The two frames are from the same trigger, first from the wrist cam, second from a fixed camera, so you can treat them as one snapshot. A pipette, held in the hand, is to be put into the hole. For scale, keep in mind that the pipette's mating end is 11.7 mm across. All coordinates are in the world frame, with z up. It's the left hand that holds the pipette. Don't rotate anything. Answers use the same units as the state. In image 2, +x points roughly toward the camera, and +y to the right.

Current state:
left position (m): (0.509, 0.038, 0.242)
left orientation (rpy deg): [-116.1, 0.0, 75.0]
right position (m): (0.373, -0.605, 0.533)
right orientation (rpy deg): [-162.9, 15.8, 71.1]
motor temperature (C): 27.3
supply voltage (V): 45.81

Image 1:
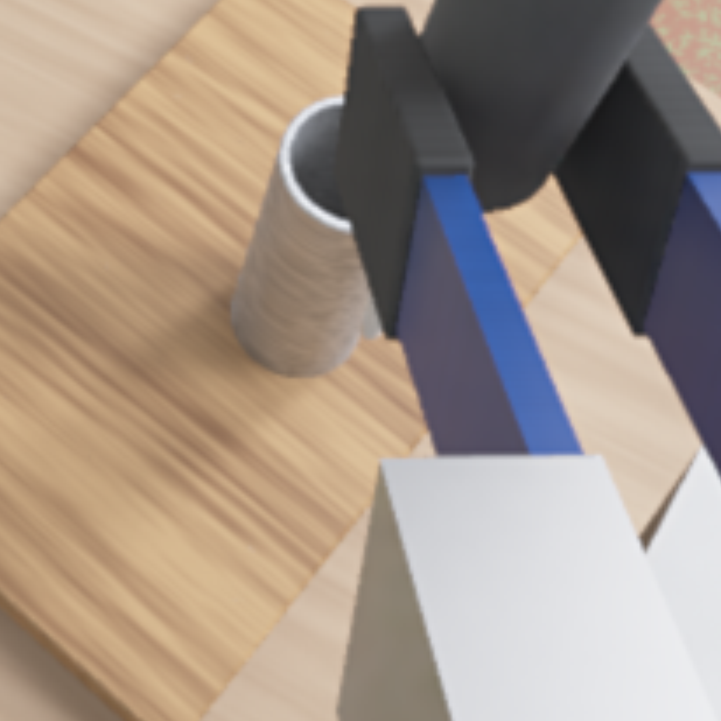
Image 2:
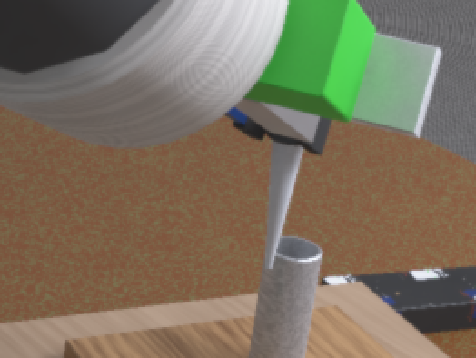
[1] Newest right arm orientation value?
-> [-162.9, 15.8, 71.1]
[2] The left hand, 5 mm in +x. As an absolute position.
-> (0.514, 0.038, 0.242)
